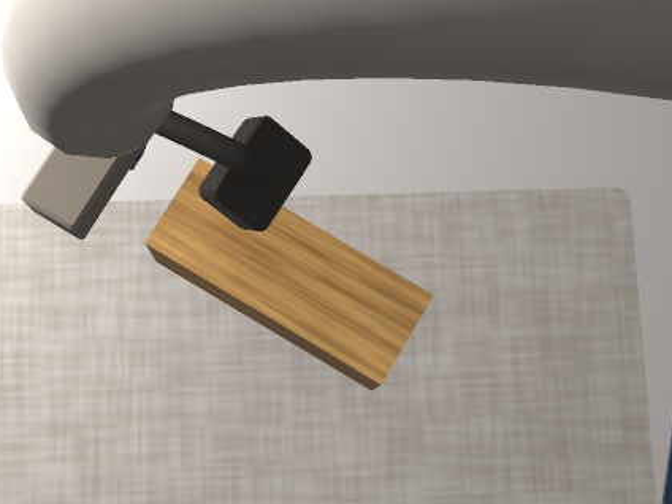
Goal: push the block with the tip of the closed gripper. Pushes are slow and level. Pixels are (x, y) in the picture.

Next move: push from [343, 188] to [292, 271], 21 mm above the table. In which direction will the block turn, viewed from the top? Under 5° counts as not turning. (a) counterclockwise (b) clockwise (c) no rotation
c
